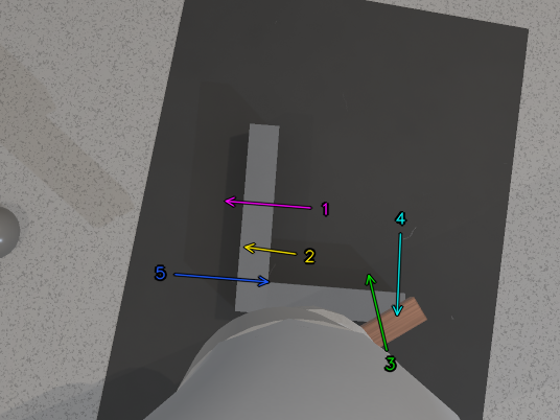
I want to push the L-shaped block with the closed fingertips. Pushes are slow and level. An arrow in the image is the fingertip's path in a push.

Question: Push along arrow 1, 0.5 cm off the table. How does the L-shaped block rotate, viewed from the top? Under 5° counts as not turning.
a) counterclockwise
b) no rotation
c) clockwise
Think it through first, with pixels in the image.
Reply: The push goes from (310, 207) to (225, 201).
In the image, it goes mostly left.
The center of mass is at (288, 253).
The push's line passes above the center of mass.
Pushing left, above the center of mass, turns it counterclockwise.
Answer: a
